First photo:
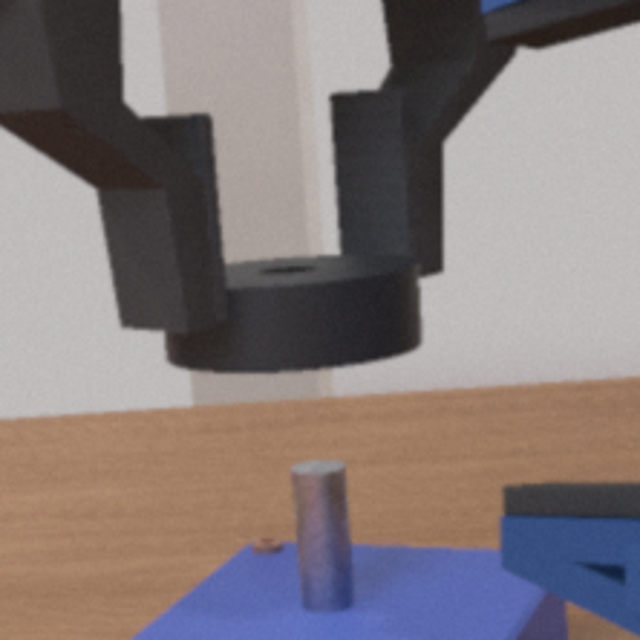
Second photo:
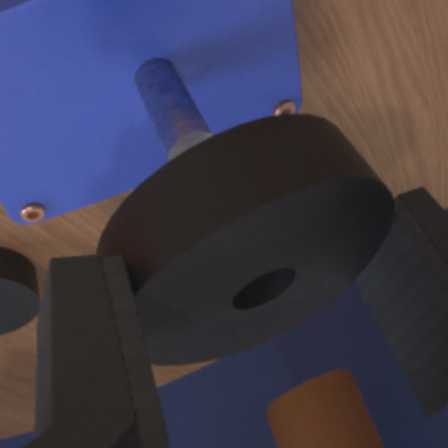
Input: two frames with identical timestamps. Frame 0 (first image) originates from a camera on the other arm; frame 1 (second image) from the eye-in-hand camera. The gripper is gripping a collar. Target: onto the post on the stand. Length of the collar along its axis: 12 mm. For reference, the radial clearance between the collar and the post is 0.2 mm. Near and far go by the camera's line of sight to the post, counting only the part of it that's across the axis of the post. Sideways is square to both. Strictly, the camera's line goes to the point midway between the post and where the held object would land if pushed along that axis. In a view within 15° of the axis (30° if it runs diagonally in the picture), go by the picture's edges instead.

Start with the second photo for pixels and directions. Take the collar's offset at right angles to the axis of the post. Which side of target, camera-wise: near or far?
Near.
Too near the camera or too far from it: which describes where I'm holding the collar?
Too near the camera.
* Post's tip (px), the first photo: (318, 467)
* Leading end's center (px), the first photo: (293, 351)
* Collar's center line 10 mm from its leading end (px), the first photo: (288, 282)
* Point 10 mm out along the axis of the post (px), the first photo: (313, 400)
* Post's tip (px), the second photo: (192, 150)
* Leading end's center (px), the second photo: (230, 221)
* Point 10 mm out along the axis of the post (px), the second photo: (214, 195)
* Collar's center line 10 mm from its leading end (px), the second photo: (259, 279)
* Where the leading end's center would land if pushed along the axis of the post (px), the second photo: (190, 139)
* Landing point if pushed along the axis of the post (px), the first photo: (302, 466)
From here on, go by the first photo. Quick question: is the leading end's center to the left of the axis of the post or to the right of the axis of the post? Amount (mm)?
Left, 2.4 mm
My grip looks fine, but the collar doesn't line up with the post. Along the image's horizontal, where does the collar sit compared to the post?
To the left of it.
